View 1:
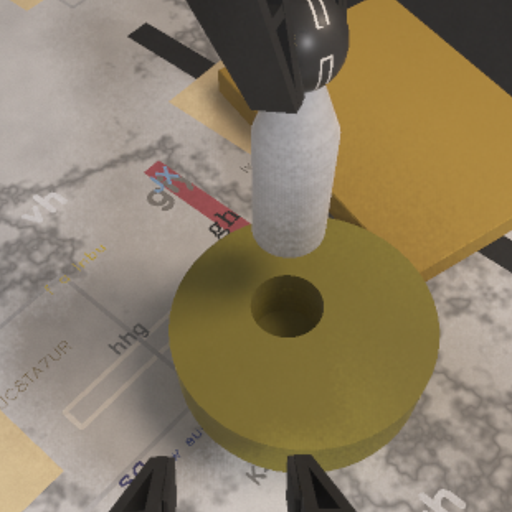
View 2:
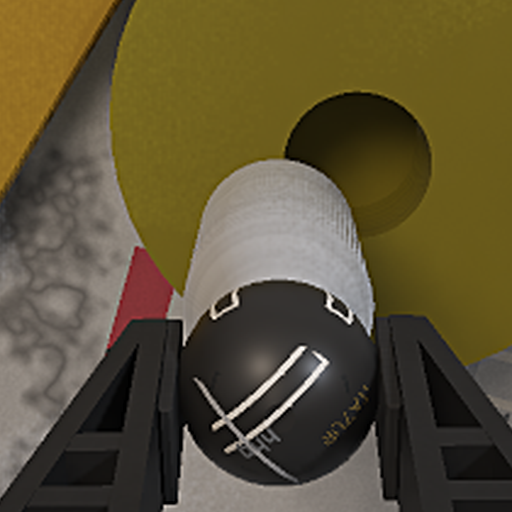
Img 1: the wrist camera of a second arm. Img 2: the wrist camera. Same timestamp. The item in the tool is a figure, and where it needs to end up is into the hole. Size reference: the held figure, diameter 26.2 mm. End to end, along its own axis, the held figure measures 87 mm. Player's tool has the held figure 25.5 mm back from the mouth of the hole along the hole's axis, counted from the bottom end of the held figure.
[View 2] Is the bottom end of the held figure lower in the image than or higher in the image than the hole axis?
lower
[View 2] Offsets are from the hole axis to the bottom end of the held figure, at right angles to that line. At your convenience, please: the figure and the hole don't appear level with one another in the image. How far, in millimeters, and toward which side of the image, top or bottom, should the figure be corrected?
Toward the top, 7 mm
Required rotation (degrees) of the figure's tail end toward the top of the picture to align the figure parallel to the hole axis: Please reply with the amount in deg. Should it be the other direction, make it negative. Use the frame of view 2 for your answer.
-1
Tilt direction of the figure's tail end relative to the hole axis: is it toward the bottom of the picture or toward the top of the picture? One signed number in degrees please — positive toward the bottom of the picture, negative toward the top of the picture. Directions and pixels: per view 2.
-1
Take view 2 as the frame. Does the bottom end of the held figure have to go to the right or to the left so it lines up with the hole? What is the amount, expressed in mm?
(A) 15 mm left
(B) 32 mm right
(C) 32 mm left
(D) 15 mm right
D
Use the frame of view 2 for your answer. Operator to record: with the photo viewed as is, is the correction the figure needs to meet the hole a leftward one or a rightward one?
Rightward
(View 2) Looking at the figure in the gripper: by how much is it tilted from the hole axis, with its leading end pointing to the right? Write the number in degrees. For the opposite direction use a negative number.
0
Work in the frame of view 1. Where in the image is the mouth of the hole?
(287, 305)
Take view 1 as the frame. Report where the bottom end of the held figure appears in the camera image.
(288, 228)
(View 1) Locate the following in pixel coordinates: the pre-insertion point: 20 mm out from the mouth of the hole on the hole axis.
(288, 275)
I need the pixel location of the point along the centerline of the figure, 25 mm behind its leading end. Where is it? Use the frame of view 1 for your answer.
(292, 179)
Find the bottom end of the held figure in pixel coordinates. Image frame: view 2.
(277, 234)
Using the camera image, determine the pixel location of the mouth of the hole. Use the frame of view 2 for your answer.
(357, 165)
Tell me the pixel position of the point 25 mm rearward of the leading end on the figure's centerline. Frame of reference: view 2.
(277, 272)
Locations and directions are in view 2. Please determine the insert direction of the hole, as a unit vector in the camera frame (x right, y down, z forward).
[-0.01, -0.18, 0.98]
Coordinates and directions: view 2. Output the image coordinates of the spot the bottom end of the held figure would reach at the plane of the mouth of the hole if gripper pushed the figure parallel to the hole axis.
(276, 201)
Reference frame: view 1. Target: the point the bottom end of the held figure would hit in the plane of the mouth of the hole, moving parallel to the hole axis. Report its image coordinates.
(286, 269)
